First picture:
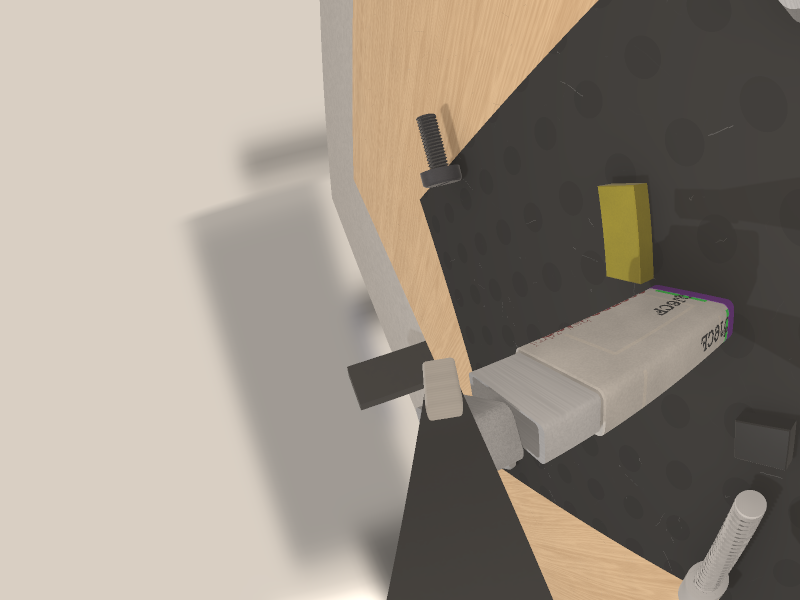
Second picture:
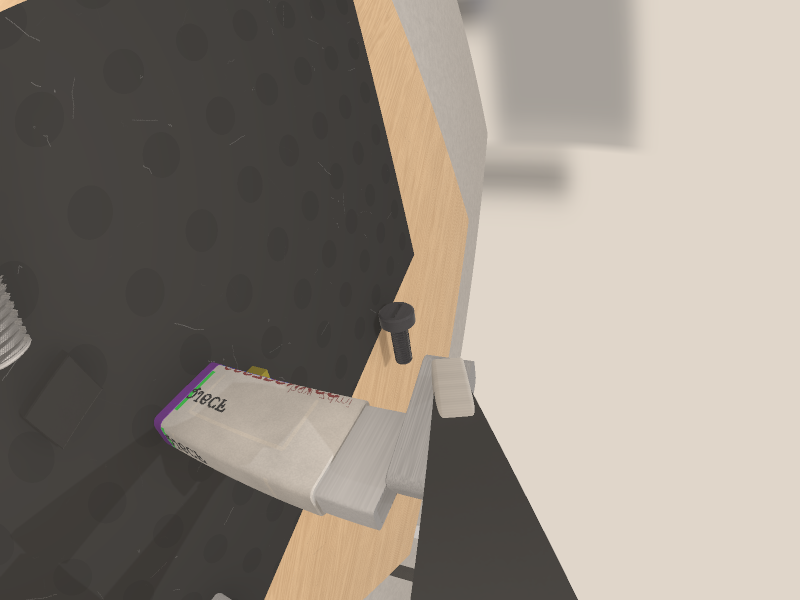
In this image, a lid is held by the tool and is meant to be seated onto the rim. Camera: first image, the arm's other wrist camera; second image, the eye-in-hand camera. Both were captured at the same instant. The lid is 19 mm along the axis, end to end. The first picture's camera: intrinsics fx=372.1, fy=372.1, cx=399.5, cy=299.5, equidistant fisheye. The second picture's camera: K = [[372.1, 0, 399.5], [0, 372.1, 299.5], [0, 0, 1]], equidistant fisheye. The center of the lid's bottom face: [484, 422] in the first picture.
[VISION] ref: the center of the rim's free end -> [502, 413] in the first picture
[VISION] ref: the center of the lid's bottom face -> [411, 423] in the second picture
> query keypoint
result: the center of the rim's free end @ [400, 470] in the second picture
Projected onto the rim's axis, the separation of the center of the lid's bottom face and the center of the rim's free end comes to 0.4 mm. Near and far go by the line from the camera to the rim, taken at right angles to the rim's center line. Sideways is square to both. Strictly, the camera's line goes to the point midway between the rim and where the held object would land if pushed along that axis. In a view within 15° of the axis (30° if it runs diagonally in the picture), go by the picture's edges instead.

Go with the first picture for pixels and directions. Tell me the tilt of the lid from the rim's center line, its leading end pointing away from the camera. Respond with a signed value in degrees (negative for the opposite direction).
1
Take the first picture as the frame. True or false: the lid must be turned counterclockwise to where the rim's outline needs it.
False
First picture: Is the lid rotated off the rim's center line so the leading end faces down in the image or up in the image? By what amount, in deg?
0 deg
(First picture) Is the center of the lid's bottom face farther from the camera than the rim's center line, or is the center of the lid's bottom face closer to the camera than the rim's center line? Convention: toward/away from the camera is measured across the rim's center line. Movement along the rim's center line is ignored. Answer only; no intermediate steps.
Farther
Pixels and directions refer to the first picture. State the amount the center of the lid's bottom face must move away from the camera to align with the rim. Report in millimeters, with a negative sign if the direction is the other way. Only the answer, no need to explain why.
-18.7
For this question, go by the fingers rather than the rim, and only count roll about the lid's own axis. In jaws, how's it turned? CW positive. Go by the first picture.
-28°
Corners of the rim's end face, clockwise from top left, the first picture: [468, 370], [544, 427], [545, 466], [473, 403]
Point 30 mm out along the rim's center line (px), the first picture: [420, 448]
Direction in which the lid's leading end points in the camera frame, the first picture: [0.93, -0.27, 0.24]
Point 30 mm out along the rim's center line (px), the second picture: [479, 486]
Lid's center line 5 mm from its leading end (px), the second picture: [424, 425]
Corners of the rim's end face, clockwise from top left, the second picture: [418, 412], [421, 436], [379, 532], [372, 514]
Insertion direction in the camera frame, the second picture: [-0.93, -0.08, 0.35]
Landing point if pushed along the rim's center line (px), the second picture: [410, 422]
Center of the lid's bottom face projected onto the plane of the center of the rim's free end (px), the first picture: [485, 421]
